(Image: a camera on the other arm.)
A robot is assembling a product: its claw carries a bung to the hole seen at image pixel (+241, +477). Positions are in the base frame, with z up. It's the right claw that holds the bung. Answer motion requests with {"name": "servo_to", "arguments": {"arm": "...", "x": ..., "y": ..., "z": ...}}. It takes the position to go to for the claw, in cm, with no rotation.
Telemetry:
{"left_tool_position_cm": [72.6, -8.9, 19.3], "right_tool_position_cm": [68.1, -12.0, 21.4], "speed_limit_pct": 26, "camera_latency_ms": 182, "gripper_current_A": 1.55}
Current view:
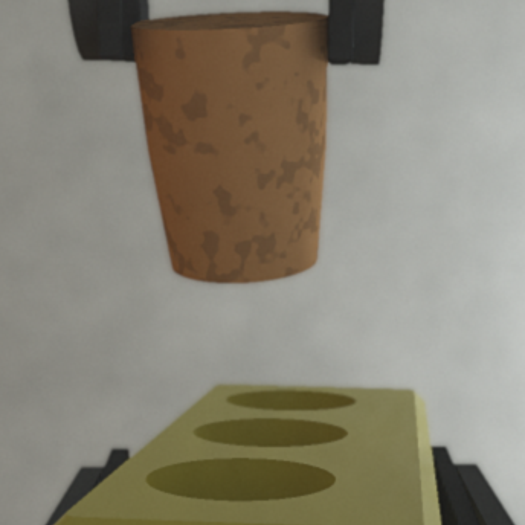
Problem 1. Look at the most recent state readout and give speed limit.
26%
